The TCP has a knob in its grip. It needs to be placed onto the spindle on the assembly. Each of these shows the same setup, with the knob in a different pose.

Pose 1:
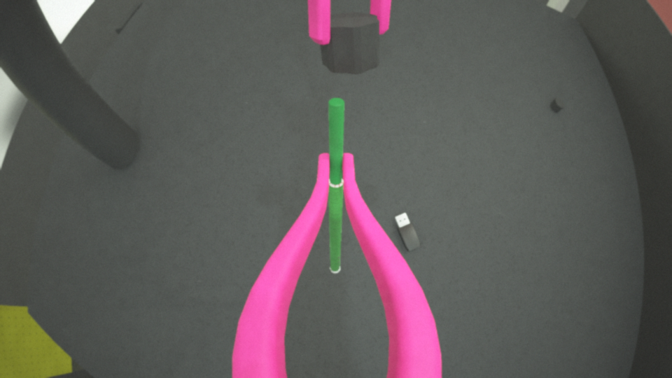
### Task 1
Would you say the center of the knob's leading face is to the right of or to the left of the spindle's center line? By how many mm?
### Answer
4.8 mm right

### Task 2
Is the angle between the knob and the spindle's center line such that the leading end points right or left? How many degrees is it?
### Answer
5° right

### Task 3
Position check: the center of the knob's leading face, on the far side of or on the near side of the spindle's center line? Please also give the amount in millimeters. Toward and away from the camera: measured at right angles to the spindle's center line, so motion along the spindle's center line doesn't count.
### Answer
4.7 mm to the far side

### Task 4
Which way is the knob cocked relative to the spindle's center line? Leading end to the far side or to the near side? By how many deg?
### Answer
2° to the far side
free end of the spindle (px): (336, 101)
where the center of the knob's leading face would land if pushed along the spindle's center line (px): (350, 95)
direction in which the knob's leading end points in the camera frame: [0.08, 0.65, 0.76]

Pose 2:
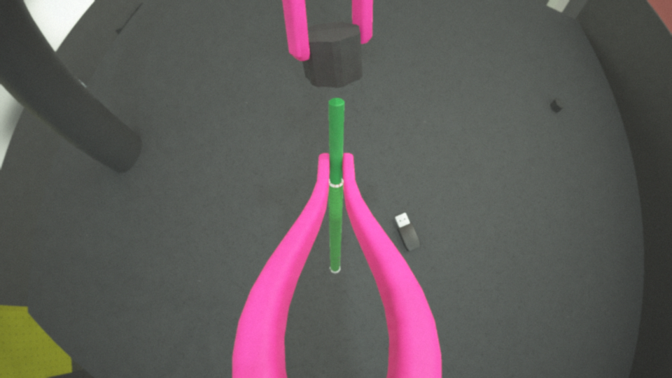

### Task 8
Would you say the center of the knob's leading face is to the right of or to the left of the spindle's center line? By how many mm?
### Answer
0.8 mm left

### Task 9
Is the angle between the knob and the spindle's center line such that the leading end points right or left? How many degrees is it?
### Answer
6° right

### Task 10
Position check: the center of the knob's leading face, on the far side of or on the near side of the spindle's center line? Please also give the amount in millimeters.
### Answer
1.3 mm to the far side

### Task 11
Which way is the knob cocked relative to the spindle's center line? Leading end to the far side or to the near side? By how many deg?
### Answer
4° to the far side
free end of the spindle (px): (336, 101)
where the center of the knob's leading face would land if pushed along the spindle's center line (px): (334, 99)
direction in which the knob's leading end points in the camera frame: [0.09, 0.62, 0.78]

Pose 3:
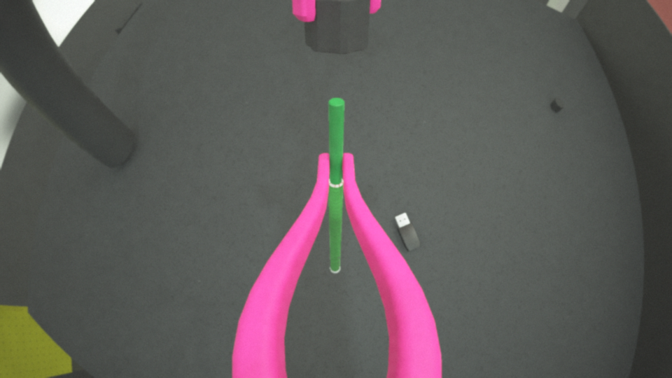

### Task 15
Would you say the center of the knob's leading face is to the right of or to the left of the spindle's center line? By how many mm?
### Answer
0.0 mm

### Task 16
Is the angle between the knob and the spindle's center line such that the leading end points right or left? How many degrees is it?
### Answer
0°

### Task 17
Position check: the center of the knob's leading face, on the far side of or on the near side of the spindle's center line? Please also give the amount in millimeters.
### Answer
0.0 mm

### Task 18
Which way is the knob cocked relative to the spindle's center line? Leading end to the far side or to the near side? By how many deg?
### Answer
0°
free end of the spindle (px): (336, 101)
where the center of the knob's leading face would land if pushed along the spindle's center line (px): (336, 101)
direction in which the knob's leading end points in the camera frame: [-0.01, 0.67, 0.74]

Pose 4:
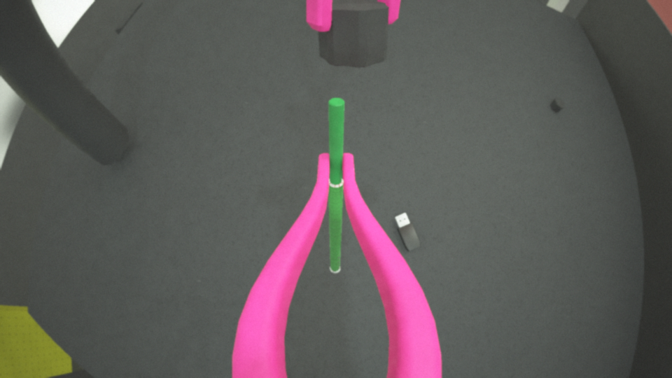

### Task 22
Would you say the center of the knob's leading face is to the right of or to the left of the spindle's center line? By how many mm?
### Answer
5.0 mm right

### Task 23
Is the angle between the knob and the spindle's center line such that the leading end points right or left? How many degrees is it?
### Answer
2° right

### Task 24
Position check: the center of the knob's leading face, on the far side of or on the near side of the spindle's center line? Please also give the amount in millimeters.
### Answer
6.7 mm to the near side

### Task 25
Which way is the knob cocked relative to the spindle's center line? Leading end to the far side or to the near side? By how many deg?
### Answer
0°
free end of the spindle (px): (336, 101)
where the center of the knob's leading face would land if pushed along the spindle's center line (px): (350, 111)
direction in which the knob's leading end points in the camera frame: [0.03, 0.68, 0.73]

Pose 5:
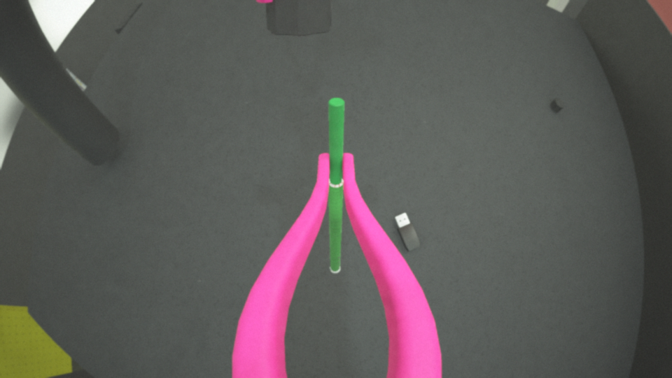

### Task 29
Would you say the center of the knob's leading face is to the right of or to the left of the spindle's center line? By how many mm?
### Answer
11.4 mm left

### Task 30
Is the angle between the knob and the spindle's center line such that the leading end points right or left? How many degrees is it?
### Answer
2° left

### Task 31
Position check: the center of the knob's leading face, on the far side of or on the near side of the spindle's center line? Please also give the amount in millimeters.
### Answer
0.5 mm to the near side

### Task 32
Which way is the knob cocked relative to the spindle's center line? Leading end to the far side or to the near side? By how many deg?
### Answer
2° to the near side
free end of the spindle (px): (336, 101)
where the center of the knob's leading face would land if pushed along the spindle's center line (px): (304, 103)
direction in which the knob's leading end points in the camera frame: [-0.05, 0.70, 0.71]

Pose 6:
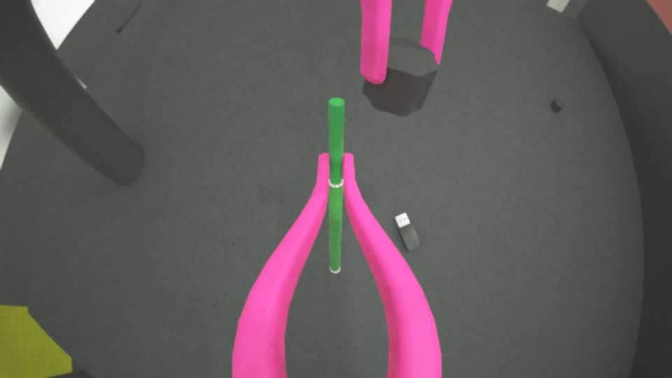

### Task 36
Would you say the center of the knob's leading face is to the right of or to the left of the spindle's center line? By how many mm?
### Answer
18.8 mm right

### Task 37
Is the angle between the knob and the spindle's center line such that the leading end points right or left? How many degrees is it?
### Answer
6° left

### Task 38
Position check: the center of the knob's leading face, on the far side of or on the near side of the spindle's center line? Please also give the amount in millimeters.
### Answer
7.1 mm to the near side

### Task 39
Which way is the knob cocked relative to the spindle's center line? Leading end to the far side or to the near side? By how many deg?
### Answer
12° to the far side
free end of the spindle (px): (336, 101)
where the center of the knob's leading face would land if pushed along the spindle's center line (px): (390, 116)
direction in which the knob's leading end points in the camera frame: [-0.08, 0.49, 0.87]
